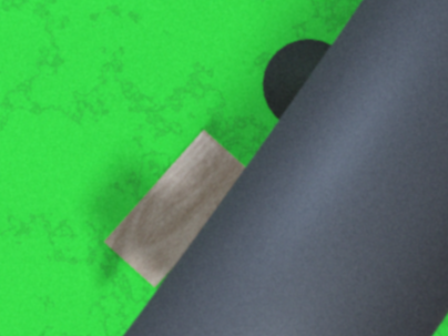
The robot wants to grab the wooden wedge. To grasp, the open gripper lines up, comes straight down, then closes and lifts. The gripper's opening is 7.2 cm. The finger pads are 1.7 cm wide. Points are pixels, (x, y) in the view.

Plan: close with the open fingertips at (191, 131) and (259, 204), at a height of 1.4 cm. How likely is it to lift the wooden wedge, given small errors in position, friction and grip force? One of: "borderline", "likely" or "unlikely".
likely
